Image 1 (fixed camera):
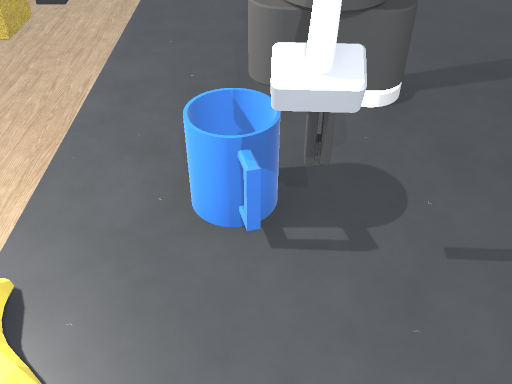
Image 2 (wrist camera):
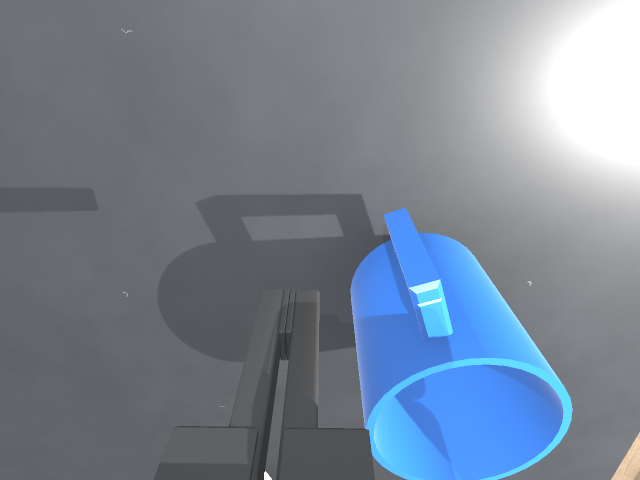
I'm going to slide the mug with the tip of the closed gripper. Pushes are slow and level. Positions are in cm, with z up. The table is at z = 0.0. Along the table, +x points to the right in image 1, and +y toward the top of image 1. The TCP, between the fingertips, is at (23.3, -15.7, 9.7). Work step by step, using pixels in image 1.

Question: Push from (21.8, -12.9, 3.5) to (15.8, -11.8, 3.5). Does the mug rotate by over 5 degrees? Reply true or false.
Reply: Center of mass: (235, 167)
Path: (291, 198) to (226, 191)
Looking along the push, its line passes 2.7 cm left of the center of mass.
Pushing on the left turns it clockwise.
Answer: true
